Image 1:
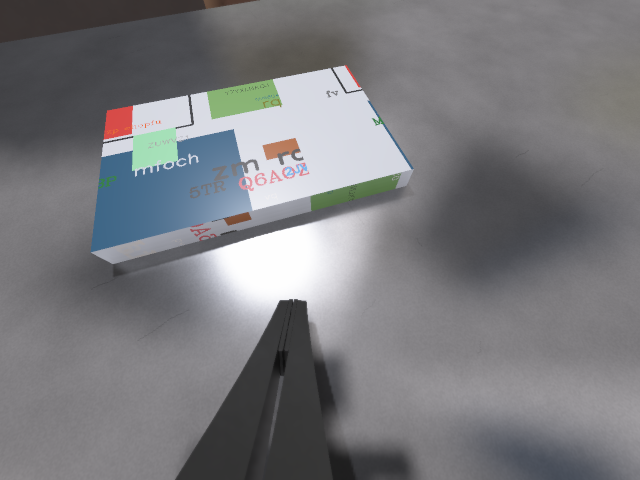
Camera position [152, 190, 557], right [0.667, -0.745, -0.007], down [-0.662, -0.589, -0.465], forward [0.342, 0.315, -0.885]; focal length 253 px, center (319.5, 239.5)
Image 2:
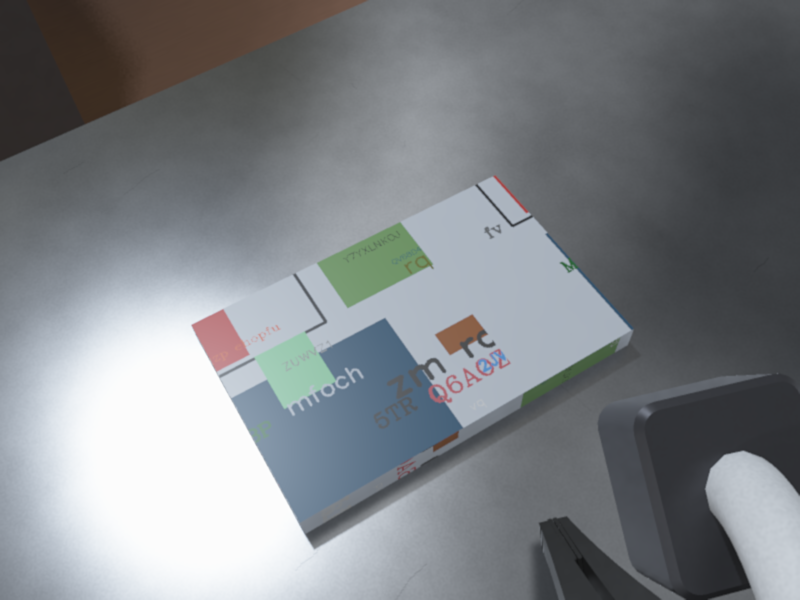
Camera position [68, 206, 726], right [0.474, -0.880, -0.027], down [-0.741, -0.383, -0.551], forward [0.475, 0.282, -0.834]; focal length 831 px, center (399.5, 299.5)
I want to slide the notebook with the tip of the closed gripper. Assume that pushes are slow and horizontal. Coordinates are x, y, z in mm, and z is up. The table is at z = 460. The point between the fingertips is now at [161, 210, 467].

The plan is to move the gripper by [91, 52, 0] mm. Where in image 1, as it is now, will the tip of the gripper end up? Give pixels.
[344, 116]

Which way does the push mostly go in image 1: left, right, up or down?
up

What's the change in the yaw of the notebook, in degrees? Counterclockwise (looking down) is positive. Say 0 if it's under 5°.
32

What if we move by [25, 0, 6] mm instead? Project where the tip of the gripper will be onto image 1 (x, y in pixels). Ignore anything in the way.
[341, 252]

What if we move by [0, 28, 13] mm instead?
[231, 245]

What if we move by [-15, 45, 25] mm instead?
[143, 225]

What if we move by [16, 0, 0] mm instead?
[323, 277]
